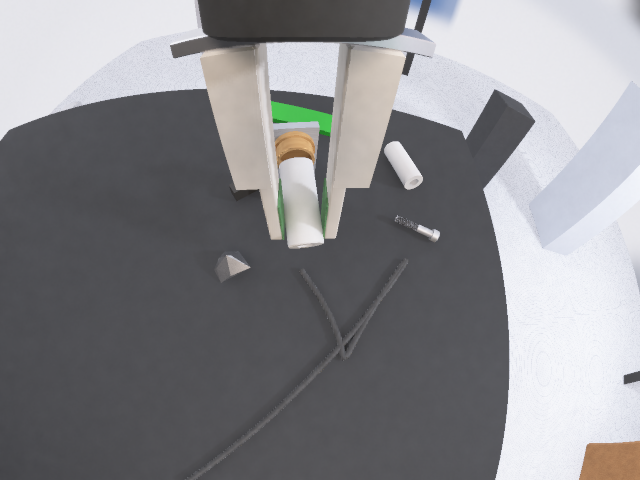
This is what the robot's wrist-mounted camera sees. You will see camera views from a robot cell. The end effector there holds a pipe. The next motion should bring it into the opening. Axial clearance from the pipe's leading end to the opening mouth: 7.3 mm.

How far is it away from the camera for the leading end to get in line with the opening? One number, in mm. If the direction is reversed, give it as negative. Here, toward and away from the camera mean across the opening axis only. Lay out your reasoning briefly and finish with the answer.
Leading end at [295, 164], opening at [295, 161]
Gap along the axis ≈ 7.3 mm
Pushed straight in, it lands at [294, 158]
Its miss has a component of 3.9 px nearer to the camera
Scale that way ≈ 0.97 px/mm
Offset = 3.9 / 0.97 = 4.0 mm
Final answer: 4.0
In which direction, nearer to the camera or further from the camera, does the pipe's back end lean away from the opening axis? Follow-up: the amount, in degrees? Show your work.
If it were straight, the pipe would be seen about 45° from end-on
It's seen about 65° from end-on
Its back end leans 65 - 45 = 20° further from the camera, so its leading end points nearer to the camera
Final answer: further, 20°
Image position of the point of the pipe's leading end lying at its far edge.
[297, 171]
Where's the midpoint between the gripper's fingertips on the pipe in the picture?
[303, 226]
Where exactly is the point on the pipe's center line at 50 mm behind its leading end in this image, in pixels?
[304, 233]
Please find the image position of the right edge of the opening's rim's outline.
[312, 159]
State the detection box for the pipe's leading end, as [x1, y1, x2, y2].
[279, 157, 312, 171]
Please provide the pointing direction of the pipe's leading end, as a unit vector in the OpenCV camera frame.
[-0.14, -0.98, 0.12]
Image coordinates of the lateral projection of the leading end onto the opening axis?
[296, 168]
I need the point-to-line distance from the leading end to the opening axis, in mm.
4.0 mm
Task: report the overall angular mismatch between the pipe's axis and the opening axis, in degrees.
20°
